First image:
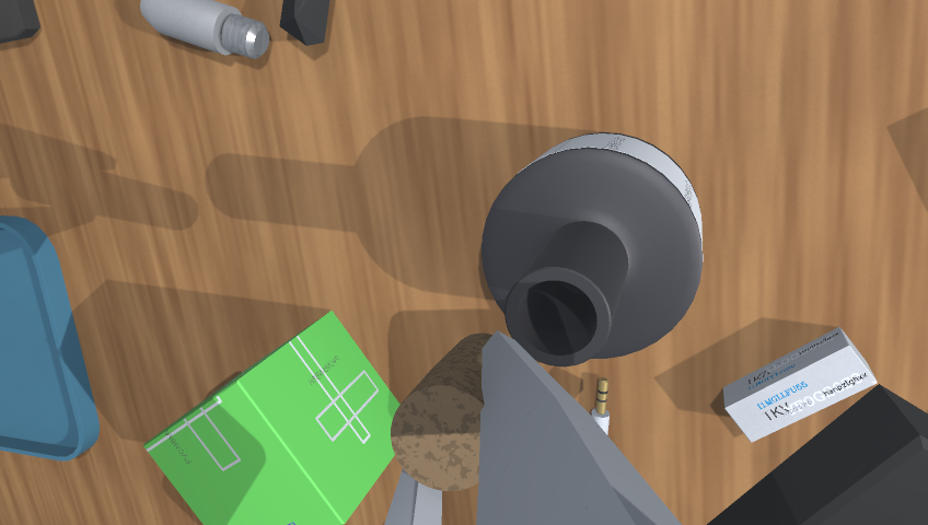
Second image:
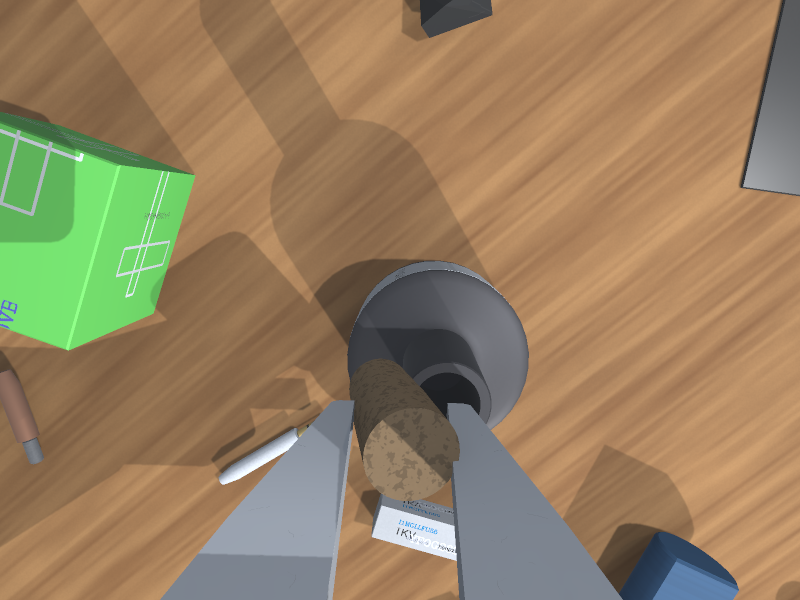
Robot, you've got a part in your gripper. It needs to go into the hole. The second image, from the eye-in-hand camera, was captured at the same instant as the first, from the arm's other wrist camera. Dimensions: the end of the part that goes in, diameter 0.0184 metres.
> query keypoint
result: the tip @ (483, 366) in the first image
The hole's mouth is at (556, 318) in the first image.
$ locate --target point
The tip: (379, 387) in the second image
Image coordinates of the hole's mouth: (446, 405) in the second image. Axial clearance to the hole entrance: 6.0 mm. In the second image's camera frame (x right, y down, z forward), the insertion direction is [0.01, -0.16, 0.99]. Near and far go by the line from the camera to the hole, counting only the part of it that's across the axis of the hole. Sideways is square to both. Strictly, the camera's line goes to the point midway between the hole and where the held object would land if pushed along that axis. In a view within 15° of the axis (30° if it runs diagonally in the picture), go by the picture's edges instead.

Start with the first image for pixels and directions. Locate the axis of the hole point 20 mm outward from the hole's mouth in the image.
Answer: (537, 355)

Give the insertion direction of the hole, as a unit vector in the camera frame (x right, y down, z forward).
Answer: [0.32, -0.30, 0.90]

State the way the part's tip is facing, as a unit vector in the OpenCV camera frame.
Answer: [0.20, -0.16, 0.97]

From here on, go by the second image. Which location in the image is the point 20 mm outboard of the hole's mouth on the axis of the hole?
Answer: (452, 432)

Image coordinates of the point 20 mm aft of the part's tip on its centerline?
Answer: (392, 414)

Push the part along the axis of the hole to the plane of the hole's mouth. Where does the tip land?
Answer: (380, 381)

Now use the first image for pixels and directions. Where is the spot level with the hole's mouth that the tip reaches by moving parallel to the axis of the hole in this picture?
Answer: (490, 355)

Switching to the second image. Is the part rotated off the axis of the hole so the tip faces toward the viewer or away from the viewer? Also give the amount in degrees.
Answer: 1 degree toward

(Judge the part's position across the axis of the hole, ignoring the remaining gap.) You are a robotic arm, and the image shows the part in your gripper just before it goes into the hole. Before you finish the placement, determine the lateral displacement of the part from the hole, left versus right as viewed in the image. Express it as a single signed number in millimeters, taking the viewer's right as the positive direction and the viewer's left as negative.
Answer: -18.1 mm

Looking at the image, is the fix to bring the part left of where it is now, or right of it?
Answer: The fix is to bring it right.

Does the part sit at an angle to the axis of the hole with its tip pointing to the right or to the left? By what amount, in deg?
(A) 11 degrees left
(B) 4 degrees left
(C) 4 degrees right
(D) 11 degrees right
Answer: A

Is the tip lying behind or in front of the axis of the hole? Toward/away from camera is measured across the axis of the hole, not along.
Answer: in front
